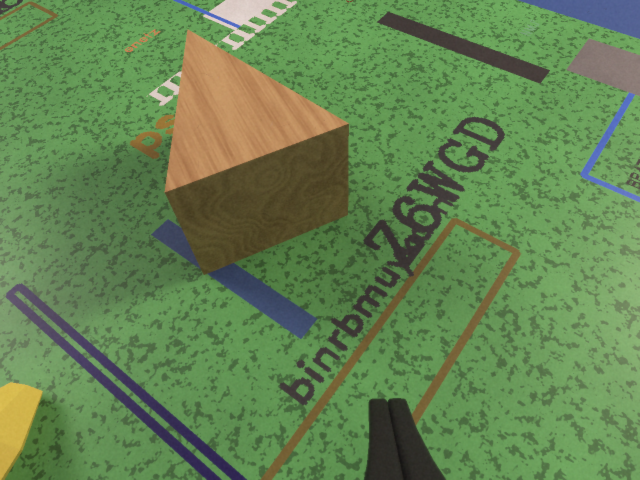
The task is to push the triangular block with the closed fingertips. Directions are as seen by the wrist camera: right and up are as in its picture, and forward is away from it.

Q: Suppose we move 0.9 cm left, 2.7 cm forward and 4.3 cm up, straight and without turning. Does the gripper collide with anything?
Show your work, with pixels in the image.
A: Path of the gripper's tip: (387, 408) to (340, 218)
Height above the table: 2.7 cm to 3.0 cm
Nothing is in the way.
Answer: No.

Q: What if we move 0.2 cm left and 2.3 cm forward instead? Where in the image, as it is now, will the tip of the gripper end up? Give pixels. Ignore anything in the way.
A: (366, 379)

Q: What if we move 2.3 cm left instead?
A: (282, 410)

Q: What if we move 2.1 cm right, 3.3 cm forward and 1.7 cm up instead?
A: (445, 311)
